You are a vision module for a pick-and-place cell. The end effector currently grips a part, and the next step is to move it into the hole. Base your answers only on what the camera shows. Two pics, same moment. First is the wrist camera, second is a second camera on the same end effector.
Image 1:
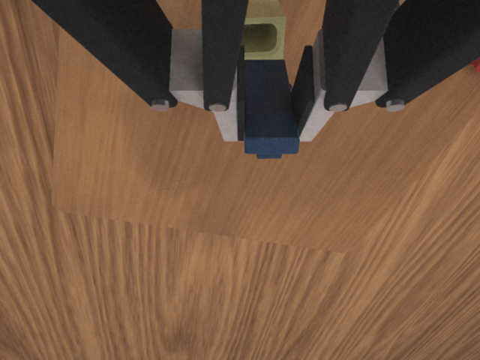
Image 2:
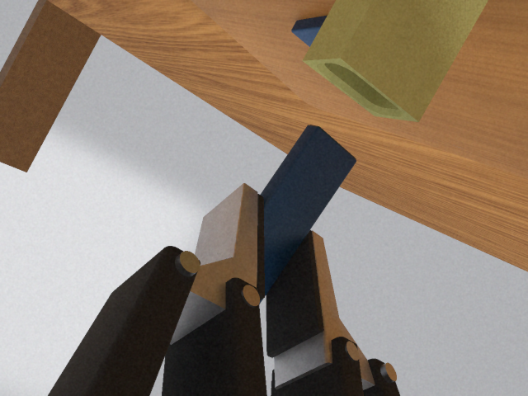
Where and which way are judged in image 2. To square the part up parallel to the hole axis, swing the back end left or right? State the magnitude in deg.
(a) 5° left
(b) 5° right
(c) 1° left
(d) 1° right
b

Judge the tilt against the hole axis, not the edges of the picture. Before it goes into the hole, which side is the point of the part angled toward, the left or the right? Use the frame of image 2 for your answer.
It's angled toward the right.

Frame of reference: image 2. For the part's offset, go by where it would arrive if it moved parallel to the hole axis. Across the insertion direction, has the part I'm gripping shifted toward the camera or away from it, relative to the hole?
It has shifted away from the camera.

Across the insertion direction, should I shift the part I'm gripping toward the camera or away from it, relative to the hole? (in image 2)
I should shift it toward the camera.

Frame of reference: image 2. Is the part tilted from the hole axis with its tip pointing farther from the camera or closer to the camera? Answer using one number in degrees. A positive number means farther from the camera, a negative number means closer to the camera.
+4

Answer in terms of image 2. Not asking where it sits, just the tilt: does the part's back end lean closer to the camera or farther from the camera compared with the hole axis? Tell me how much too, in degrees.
4° closer
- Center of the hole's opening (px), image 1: (250, 40)
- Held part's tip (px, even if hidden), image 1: (264, 66)
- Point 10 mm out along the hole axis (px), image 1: (253, 50)
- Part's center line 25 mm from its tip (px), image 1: (267, 97)
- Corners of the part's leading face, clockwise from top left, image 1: (245, 60), (283, 60), (282, 72), (245, 72)
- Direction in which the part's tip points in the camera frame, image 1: [0.00, -0.68, 0.73]
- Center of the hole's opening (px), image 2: (359, 91)
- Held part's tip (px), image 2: (333, 141)
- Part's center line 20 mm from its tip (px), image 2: (293, 199)
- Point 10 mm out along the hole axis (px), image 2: (341, 123)
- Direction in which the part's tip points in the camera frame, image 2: [0.56, -0.83, 0.02]
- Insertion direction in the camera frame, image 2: [0.49, -0.87, -0.03]
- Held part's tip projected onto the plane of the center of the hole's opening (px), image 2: (358, 97)
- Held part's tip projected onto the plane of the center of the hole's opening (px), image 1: (259, 51)
